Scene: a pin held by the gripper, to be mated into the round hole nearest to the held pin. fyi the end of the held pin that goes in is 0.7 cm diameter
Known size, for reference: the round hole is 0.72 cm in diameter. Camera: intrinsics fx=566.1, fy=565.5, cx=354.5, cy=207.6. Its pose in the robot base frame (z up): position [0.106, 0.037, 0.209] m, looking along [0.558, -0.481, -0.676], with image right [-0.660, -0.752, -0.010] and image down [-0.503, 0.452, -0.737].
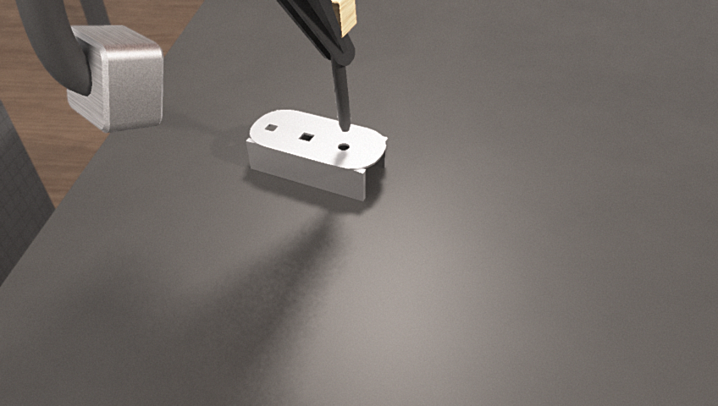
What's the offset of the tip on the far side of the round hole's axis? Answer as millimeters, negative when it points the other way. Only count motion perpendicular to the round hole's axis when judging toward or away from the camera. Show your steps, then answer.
Tip at [345, 129], round hole at [343, 146]
Gap along the axis ≈ 10.3 mm
Pushed straight in, it lands at [345, 145]
Its miss has a component of 1.3 px away from the camera
Scale that way ≈ 1.07 px/mm
Offset = 1.3 / 1.07 = 1.2 mm
So: 1.2

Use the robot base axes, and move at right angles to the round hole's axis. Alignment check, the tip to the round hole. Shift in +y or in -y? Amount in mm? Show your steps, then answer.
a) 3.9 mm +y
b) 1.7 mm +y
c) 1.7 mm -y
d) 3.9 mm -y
Move right ≈ -1.2 mm, along [-0.64, -0.77, 0.00]
Move away from the camera ≈ -1.2 mm, along [0.77, -0.64, 0.00]
y: -1.2 × -0.77 + -1.2 × -0.64 = 1.7 mm
So: b

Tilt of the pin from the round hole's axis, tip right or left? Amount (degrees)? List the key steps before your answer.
Tip at [345, 129]
30 mm back along its center line: [340, 80]
If it were straight, that would be at [344, 81]
The difference has a component of 4.0 px left
At about 1.97 px/mm, that's 4.0 / 1.97 = 2.0 mm
Its tail end leans asin(2.0 / 30) = 4° that way, so its tip points right
So: 4° right

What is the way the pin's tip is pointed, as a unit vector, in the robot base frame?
[-0.05, -0.04, -1.00]

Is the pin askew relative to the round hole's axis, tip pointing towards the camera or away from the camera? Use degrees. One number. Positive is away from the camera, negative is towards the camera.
-1
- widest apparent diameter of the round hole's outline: 13 px
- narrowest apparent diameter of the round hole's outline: 8 px
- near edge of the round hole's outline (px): [343, 150]
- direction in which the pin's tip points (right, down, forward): [0.08, 0.74, 0.66]
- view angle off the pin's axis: 56°
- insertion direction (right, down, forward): [0.01, 0.74, 0.68]
